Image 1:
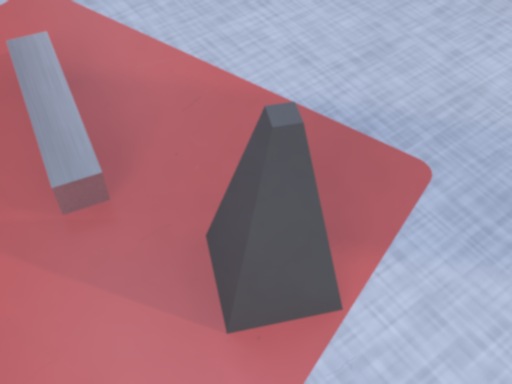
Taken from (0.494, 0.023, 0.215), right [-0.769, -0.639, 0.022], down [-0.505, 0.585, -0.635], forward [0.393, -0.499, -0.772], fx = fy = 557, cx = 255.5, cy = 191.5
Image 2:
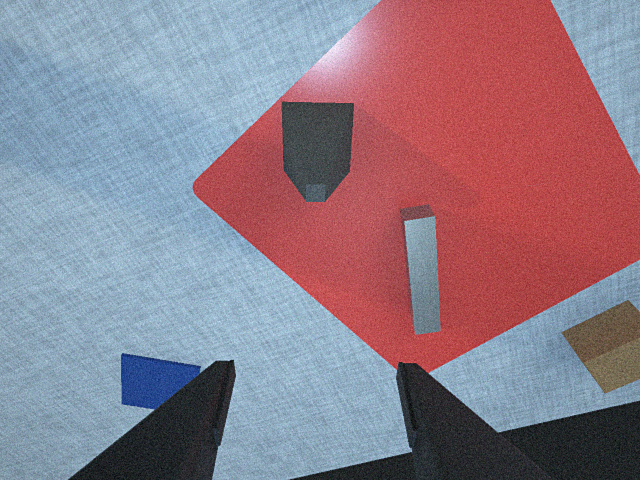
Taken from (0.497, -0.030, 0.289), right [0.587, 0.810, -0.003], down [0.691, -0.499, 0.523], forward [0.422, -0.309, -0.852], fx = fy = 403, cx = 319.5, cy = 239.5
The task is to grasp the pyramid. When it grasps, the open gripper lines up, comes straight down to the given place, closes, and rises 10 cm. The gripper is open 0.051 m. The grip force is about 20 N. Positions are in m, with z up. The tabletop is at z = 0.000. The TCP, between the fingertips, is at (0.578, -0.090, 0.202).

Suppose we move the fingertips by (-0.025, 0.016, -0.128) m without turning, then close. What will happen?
The fingers miss it, and close on air.

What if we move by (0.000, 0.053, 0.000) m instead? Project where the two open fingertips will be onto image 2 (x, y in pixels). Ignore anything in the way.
(379, 289) and (565, 292)

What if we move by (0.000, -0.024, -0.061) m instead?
(220, 283) and (330, 285)
